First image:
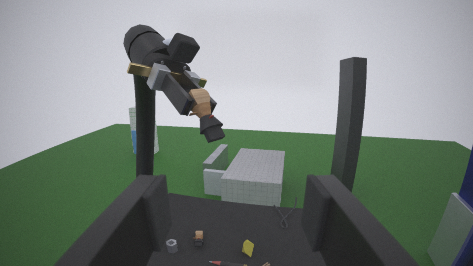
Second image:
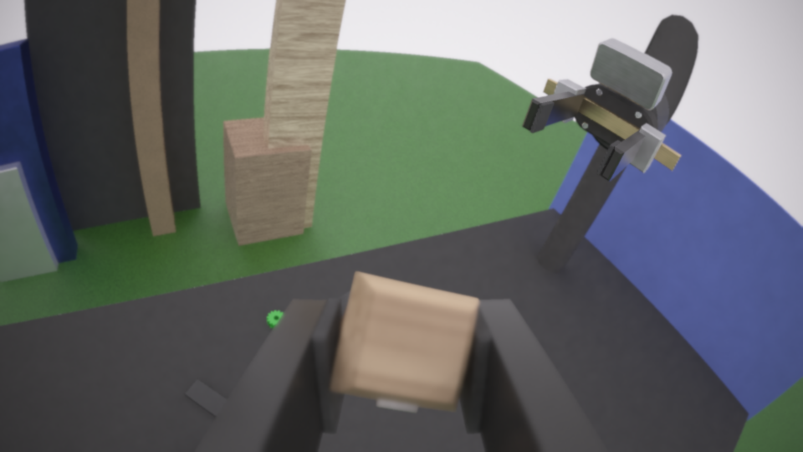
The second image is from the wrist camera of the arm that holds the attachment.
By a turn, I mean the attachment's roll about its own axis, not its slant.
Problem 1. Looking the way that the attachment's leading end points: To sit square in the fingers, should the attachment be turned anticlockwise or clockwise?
Anticlockwise
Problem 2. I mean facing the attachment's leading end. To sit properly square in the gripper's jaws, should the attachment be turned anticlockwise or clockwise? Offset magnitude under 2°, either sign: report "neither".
Clockwise
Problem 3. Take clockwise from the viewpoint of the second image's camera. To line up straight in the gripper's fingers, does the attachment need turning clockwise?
No
